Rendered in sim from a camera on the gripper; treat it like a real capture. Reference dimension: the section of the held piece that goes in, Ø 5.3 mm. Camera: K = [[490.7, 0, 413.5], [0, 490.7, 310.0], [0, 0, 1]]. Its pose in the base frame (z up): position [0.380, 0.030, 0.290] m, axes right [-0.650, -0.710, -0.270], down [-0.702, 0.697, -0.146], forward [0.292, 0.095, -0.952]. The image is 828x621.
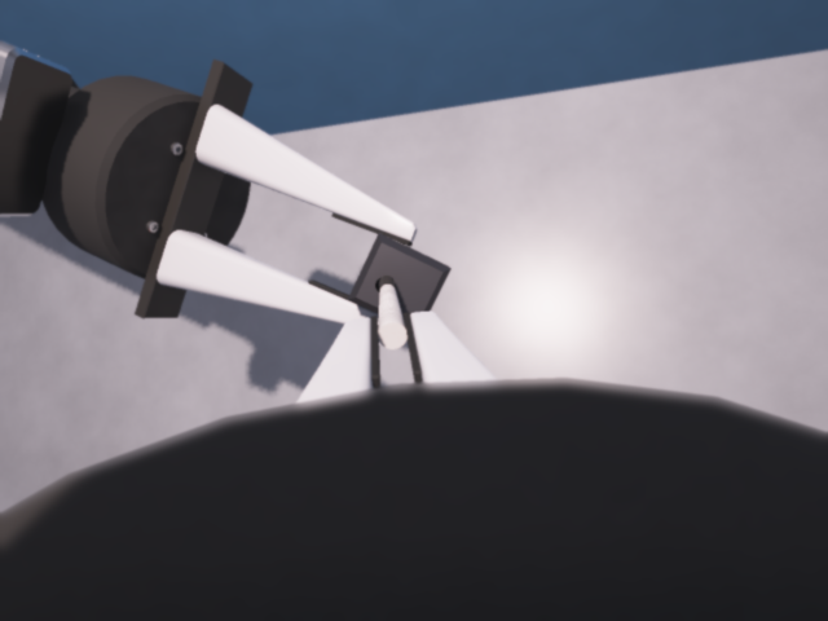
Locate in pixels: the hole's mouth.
(383, 285)

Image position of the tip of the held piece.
(386, 282)

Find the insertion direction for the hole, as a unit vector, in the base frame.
[0.43, 0.00, -0.90]

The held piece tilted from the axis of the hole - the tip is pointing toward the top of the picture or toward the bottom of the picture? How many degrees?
11° up

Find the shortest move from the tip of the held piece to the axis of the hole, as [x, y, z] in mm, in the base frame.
[-0.2, 1.8, -0.1]

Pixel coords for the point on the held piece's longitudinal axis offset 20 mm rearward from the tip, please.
(388, 302)

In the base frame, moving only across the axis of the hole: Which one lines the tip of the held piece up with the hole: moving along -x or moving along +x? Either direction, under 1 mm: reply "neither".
neither

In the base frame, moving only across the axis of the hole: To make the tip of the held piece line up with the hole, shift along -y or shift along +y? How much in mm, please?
1.8 mm +y

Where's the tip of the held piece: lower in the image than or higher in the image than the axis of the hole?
Higher

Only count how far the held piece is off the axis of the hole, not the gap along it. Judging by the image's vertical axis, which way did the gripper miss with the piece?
Up

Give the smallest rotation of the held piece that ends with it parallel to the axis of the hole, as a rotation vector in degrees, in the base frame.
[5, 10, 3]

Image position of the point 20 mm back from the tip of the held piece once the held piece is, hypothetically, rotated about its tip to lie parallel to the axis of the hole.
(385, 289)

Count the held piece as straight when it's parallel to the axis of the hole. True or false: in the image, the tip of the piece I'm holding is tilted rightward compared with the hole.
False

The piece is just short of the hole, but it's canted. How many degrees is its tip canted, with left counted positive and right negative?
+3°

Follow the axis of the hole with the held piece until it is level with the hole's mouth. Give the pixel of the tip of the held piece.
(387, 281)
